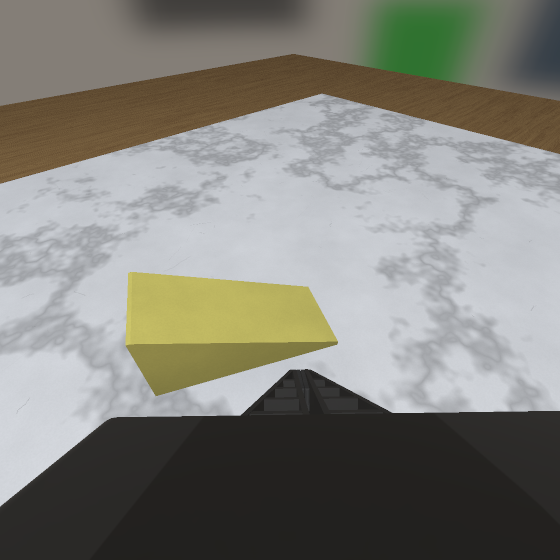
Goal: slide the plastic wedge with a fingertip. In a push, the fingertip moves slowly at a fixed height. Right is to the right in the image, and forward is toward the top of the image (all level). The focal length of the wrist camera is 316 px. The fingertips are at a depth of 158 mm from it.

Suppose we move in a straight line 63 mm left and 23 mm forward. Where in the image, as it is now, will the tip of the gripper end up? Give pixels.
(183, 341)

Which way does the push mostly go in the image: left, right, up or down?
left

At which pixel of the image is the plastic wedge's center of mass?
(214, 325)

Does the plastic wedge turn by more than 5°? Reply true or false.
true
